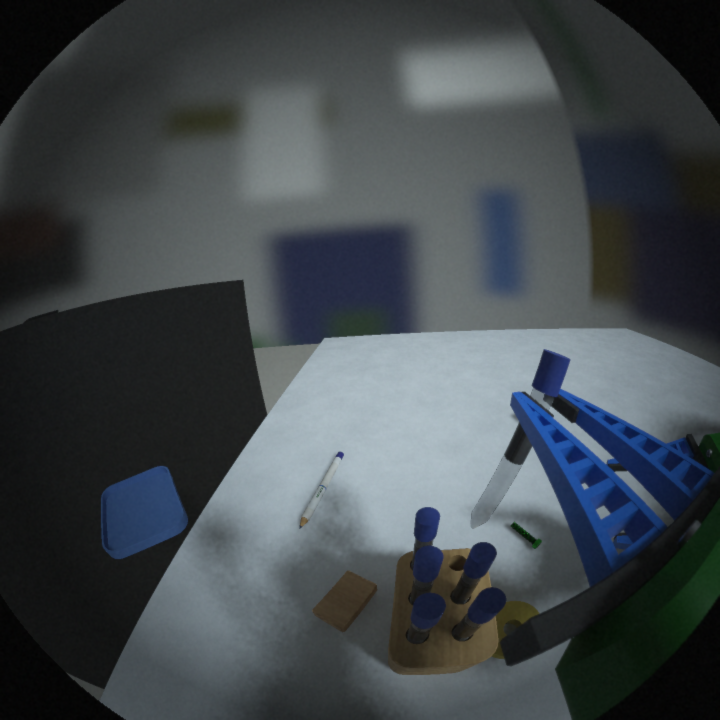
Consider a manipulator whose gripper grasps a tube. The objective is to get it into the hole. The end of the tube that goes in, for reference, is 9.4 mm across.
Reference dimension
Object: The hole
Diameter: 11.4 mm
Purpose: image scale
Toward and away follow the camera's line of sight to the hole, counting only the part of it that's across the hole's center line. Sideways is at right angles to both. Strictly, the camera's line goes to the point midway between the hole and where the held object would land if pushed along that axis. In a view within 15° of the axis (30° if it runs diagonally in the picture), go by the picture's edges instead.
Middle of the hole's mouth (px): (457, 562)
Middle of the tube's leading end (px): (472, 527)
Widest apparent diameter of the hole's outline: 19 px
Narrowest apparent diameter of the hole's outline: 16 px
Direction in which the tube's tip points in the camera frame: [-0.19, 0.94, 0.29]
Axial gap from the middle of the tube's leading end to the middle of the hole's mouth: 36.7 mm
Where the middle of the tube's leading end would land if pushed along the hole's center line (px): (459, 561)
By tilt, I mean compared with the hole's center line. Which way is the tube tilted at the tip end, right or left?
Left
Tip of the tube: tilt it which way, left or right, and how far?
12.4° to the right
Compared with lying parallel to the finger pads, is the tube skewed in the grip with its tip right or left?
Left
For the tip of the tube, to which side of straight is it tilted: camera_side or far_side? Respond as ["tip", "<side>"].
["tip", "camera_side"]
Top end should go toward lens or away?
toward
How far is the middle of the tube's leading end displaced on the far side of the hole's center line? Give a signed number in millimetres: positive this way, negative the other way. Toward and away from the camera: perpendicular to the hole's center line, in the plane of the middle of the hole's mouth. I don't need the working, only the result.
1.0
